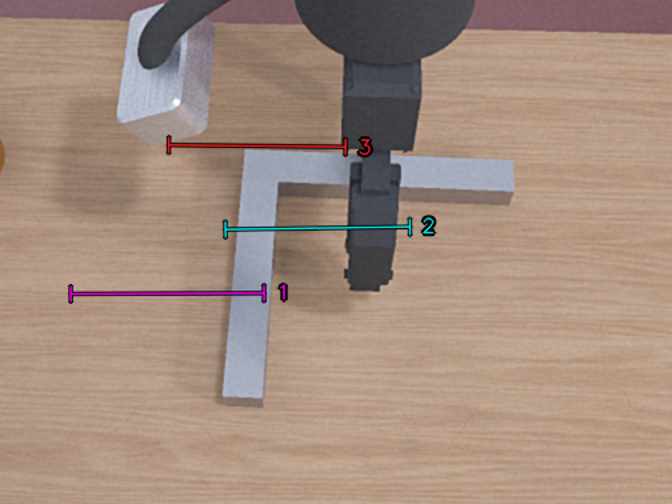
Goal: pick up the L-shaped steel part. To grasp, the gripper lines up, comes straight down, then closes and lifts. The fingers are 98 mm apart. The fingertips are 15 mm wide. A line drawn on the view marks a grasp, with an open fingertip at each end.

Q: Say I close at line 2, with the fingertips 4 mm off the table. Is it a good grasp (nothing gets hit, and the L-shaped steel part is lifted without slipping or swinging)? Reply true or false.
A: true
